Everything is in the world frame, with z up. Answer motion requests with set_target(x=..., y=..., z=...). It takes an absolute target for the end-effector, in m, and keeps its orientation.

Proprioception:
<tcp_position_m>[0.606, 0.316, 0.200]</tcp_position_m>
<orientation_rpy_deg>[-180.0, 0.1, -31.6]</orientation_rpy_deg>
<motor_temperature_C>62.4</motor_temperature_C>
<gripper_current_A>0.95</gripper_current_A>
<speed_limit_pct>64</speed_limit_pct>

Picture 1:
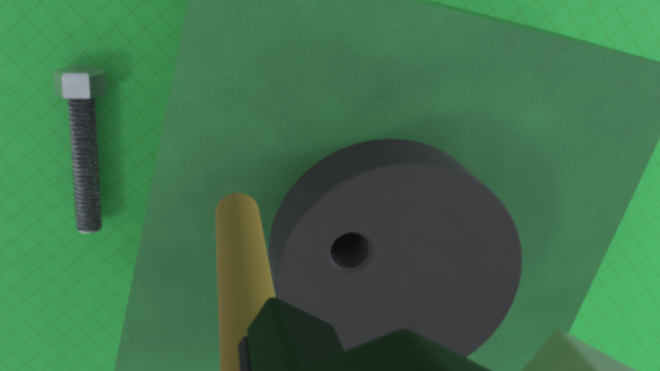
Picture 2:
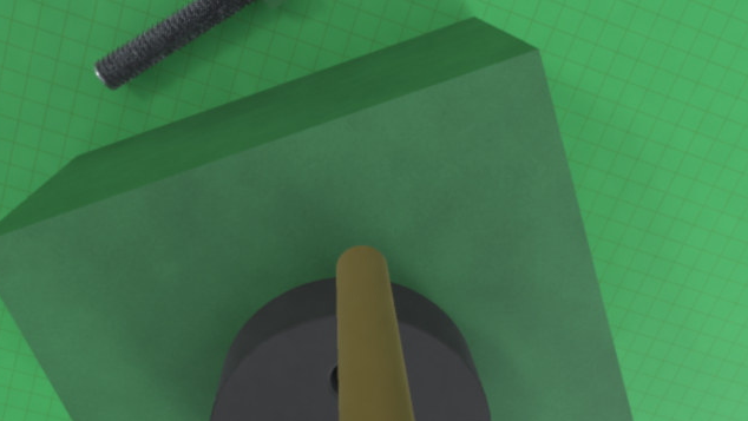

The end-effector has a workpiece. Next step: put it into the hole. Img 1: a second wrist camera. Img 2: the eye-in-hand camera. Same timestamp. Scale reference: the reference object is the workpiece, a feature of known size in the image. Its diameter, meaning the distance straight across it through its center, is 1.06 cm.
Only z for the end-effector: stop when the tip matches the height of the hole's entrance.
set_target(x=0.606, y=0.316, z=0.179)
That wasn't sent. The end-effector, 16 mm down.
set_target(x=0.606, y=0.316, z=0.184)
